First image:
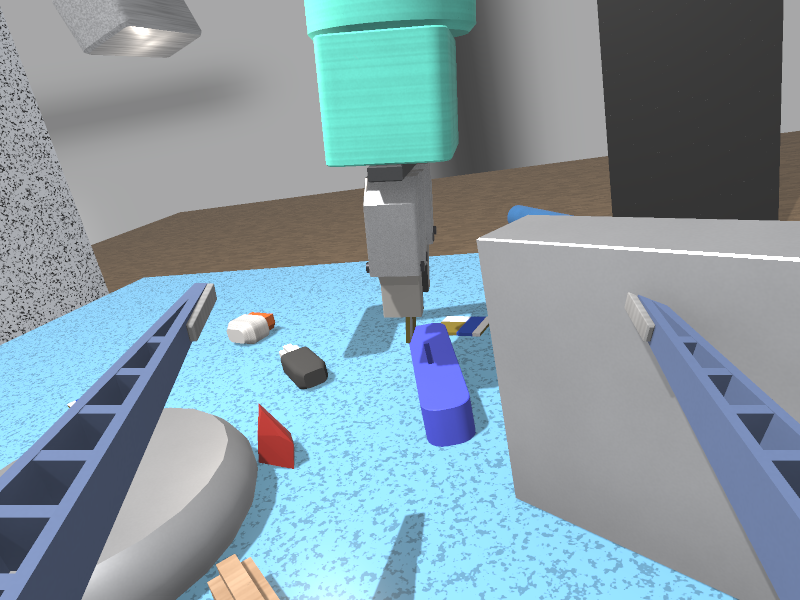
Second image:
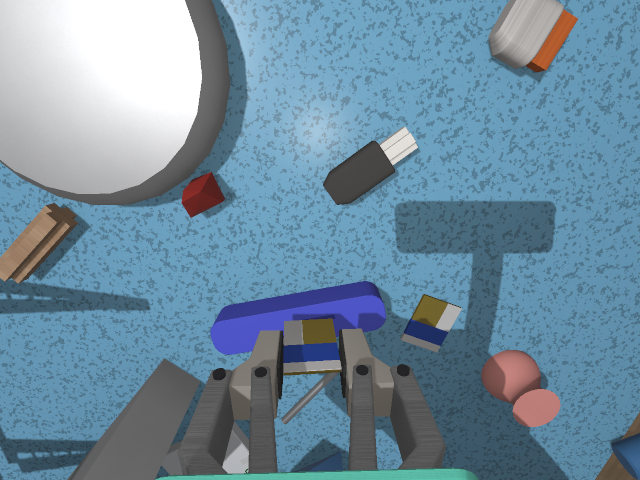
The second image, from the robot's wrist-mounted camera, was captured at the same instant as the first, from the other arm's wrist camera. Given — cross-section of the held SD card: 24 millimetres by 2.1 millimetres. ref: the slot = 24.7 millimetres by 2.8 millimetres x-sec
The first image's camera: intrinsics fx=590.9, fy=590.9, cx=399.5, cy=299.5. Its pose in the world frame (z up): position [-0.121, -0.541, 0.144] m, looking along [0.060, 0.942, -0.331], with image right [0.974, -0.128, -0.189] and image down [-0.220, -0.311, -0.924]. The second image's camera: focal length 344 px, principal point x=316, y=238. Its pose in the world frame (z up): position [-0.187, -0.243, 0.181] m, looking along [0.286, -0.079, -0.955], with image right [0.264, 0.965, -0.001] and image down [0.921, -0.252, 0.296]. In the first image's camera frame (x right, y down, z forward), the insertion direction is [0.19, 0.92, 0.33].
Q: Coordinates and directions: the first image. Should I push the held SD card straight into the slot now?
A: Not yet. Tilt the held SD card's tail end 10° to the left and 3° toward the viewer, pivoting on its leading end. Roll it 11° anticlockwise, as seen from its tail end. Shift the held SD card 6.8 mm to the right. Then guide it straight in.
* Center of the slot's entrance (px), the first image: x=428, y=353
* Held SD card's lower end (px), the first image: x=411, y=334
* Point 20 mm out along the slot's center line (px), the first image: x=421, y=316
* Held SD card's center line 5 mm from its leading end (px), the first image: x=410, y=325
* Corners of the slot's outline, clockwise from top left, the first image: x=423, y=344, x=428, y=343, x=434, y=363, x=428, y=364
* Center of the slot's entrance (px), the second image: x=312, y=320
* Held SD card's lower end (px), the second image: x=308, y=321
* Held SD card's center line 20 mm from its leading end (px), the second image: x=310, y=350
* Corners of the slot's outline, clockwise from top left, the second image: x=288, y=322, x=334, y=314, x=335, y=318, x=289, y=326
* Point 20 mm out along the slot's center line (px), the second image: x=311, y=342
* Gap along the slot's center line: 11.9 mm
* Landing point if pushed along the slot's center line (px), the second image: x=308, y=309
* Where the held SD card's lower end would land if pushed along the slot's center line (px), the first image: x=415, y=356
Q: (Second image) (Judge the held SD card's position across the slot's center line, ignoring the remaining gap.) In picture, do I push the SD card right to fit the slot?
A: Yes
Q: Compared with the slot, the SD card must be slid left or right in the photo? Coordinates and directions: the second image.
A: Right
